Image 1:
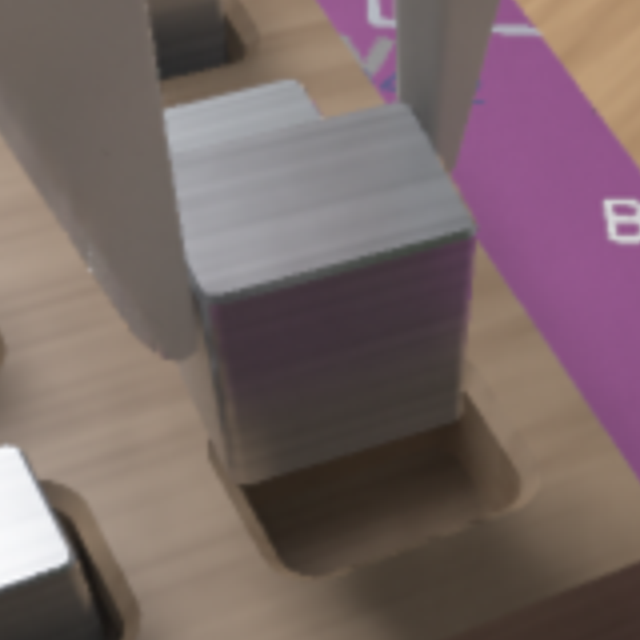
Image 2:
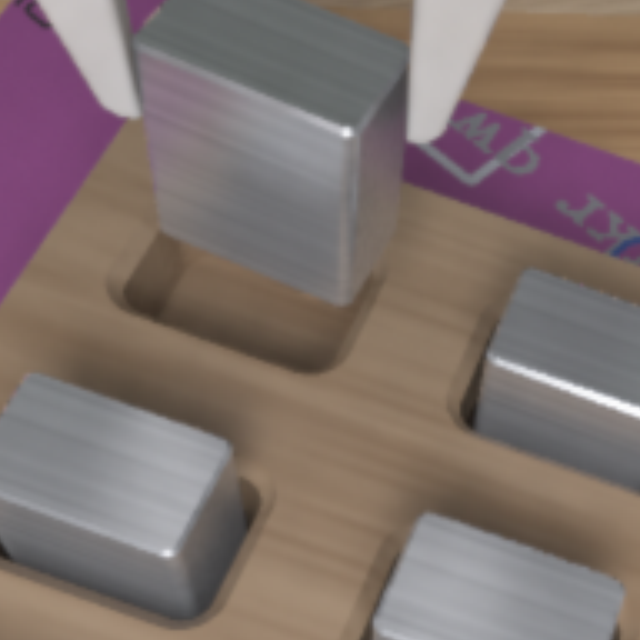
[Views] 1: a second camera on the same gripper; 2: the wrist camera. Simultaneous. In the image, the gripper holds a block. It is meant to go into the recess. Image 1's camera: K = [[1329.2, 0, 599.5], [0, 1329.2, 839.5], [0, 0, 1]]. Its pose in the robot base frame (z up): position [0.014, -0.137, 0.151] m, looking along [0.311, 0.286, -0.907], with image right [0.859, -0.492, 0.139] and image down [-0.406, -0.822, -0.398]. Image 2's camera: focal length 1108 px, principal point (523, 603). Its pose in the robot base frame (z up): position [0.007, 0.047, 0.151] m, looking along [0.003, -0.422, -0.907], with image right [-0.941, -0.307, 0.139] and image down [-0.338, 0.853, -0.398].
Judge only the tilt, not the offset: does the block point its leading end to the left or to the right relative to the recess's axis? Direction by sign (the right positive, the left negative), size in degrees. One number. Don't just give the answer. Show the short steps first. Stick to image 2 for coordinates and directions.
Leading end at (280, 229)
20 mm back along its center line: (277, 95)
If it were straight, that would be at (270, 101)
The difference has a component of 8.1 px to the right
At about 9.21 px/mm, that's 8.1 / 9.21 = 0.9 mm
Its upper end leans asin(0.9 / 20) = 3° that way, so its leading end points to the left
Answer: -3
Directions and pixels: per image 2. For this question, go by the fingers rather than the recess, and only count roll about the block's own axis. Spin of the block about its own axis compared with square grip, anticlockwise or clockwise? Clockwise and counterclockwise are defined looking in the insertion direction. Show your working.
Across its leading end, its midline runs from (191, 191) to (370, 266)
Square in the fingers, that would run from (180, 218) to (378, 239)
So it's rolled about 23° clockwise
Answer: Clockwise
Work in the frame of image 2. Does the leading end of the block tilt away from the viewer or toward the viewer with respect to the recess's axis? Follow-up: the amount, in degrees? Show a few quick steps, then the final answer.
Leading end at (280, 229)
20 mm back along its center line: (277, 95)
If it were straight, that would be at (270, 101)
The difference has a component of 6.0 px away from the viewer
At about 6.74 px/mm, that's 6.0 / 6.74 = 0.9 mm
Its upper end leans asin(0.9 / 20) = 3° that way, so its leading end points toward the viewer
Answer: Toward, 3°
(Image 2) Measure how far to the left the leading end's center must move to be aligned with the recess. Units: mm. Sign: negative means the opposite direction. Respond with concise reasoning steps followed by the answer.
Leading end at (280, 229), recess at (250, 274)
Gap along the axis ≈ 12.4 mm
Pushed straight in, it lands at (286, 293)
Its miss has a component of 33.8 px to the right
Scale that way ≈ 7.44 px/mm
Offset = 33.8 / 7.44 = 4.5 mm
Answer: +4.5
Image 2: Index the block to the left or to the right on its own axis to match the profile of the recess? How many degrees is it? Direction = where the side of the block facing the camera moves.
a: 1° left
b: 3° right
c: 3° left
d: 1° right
b
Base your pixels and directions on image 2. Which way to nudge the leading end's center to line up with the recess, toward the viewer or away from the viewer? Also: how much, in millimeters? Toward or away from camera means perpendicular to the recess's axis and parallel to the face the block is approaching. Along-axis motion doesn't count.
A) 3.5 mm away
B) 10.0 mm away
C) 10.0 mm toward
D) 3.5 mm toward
A
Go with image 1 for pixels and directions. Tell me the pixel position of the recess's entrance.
(376, 460)
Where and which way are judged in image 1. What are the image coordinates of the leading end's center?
(322, 393)
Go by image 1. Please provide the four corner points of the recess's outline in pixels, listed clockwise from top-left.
(214, 434), (452, 356), (535, 486), (293, 576)
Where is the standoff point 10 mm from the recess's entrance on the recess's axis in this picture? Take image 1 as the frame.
(375, 400)
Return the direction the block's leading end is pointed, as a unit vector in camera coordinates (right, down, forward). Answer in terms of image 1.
[-0.15, 0.34, 0.93]
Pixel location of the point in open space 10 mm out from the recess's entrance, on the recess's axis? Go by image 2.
(243, 222)
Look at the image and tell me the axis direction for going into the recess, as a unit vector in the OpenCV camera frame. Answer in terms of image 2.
[-0.14, 0.40, 0.91]
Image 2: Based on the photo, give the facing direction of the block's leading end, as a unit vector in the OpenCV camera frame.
[-0.17, 0.44, 0.88]
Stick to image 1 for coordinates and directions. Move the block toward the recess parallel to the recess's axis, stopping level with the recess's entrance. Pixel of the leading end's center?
(327, 470)
